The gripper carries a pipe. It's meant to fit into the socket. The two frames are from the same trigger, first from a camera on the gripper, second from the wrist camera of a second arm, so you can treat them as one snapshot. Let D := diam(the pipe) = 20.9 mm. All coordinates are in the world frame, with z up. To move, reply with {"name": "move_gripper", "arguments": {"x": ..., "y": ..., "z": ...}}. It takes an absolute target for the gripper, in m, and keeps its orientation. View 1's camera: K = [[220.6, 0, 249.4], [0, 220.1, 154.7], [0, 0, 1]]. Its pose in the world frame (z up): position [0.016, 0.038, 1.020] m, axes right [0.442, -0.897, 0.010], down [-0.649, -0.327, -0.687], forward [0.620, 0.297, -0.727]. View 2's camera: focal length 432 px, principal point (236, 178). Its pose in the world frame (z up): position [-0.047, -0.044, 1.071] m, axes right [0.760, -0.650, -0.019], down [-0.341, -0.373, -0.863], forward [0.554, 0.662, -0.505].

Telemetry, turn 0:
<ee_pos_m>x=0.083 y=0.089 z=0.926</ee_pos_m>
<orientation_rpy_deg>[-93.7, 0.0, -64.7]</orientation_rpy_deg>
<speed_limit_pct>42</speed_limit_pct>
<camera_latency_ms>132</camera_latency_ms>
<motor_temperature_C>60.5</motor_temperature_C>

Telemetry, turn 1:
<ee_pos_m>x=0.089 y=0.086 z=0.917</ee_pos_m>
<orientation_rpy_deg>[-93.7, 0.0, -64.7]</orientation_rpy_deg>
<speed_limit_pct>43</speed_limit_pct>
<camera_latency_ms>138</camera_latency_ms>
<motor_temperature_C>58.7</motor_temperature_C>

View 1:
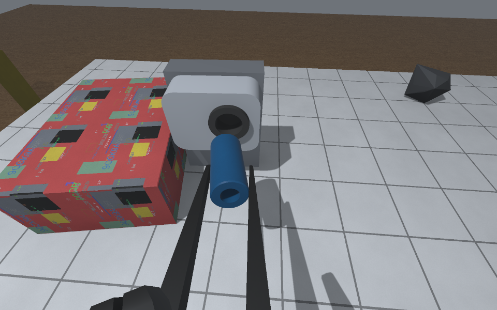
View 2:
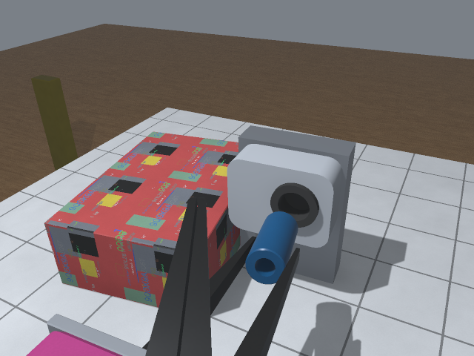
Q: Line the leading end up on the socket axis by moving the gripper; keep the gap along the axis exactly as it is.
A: {"name": "move_gripper", "arguments": {"x": 0.089, "y": 0.086, "z": 0.916}}
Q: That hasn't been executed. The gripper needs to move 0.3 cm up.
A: {"name": "move_gripper", "arguments": {"x": 0.089, "y": 0.086, "z": 0.920}}
